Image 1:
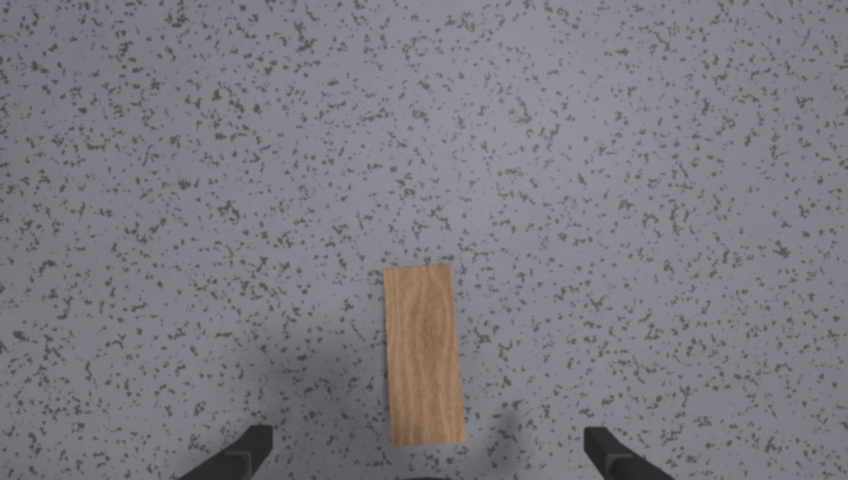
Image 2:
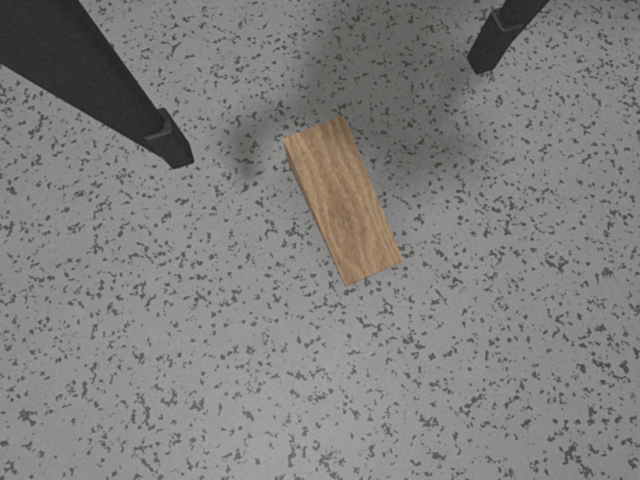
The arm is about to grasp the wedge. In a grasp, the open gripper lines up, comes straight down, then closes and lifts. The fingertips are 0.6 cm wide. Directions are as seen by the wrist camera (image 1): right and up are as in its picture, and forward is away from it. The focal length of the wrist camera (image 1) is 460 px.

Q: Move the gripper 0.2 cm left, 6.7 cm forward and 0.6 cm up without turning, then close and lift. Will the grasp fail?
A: No.

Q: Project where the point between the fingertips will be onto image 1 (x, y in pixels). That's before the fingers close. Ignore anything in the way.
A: (422, 368)
